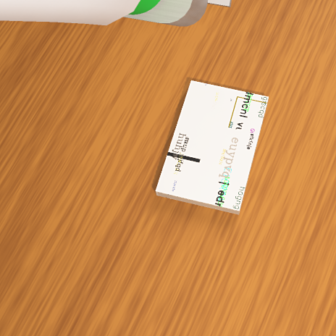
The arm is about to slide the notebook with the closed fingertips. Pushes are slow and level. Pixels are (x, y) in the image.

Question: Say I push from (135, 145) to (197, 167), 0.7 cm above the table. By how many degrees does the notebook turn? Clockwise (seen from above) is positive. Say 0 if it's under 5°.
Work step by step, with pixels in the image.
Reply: In the image, it goes mostly right.
The center of mass is at (214, 144).
The push's line passes below the center of mass.
Pushing right, below the center of mass, turns it counterclockwise.
Answer: -23
